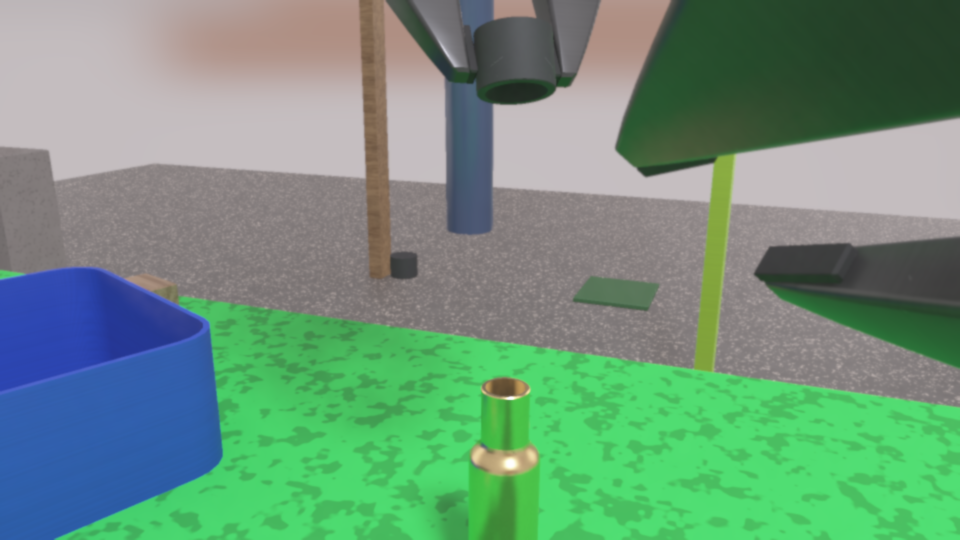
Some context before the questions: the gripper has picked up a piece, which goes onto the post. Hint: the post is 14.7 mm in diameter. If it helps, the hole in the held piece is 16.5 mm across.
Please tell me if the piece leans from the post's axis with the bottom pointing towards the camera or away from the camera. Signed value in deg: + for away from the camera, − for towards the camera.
-21
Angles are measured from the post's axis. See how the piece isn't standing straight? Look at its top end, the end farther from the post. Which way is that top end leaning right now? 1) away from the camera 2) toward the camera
1
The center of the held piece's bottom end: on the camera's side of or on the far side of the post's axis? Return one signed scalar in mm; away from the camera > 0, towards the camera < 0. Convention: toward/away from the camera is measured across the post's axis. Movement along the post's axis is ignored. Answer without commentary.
-2.9
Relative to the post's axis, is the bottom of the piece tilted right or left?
right
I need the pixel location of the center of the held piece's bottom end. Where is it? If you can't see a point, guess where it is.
[516, 93]
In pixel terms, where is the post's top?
[505, 387]
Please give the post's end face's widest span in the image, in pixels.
49 px
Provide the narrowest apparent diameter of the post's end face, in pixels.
21 px
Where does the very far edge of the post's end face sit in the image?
[505, 376]
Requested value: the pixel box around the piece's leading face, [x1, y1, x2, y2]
[476, 79, 556, 105]
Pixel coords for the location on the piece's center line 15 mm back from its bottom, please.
[513, 37]
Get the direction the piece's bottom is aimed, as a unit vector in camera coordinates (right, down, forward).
[0.05, 1.00, -0.08]
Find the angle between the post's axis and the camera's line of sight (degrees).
65°
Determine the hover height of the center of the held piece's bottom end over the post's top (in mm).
85.7 mm
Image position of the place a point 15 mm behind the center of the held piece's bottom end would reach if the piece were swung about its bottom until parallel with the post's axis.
[517, 32]
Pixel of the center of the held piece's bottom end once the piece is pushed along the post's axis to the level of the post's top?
[510, 391]
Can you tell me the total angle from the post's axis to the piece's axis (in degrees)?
21°
